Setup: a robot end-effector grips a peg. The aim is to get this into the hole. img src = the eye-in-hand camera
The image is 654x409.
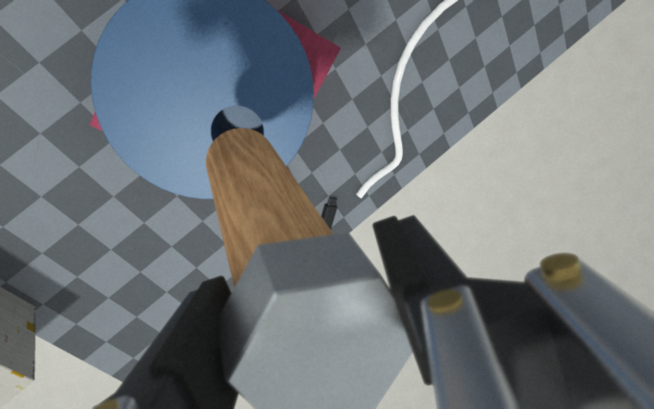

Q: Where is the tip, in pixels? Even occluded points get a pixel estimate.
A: (241, 162)
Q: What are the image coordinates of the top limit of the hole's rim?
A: (235, 105)
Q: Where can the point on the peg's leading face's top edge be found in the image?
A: (239, 128)
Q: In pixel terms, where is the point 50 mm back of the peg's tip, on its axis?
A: (262, 210)
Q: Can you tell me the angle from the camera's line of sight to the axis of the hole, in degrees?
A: 10.4 deg
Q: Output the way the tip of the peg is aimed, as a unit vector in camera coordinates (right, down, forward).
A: [-0.29, -0.39, 0.88]
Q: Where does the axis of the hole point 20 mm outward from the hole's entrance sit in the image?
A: (235, 139)
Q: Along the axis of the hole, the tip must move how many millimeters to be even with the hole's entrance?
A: Hard to tell from nearly end-on: about 50 to 79 mm. A look from the side would settle it.
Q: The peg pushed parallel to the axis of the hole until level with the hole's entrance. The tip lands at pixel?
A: (246, 131)
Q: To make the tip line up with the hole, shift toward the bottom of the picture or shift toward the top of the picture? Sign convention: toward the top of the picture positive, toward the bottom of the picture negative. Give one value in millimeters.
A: -0.3
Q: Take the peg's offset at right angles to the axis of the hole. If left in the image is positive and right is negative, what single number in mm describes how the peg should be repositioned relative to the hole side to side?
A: +5.0 mm
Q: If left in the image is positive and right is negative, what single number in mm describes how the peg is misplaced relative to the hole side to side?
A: -5.0 mm
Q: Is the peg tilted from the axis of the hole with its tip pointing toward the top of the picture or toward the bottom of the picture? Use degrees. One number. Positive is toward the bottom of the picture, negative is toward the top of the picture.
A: -5.0
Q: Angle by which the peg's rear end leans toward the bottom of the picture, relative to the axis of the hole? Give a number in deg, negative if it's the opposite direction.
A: 5.0
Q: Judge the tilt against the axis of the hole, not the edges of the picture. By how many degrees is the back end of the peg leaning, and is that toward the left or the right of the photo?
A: 9.8°, toward the right.
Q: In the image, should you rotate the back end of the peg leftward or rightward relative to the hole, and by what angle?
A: Leftward, 9.8°
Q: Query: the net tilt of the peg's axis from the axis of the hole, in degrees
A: 11.1 deg
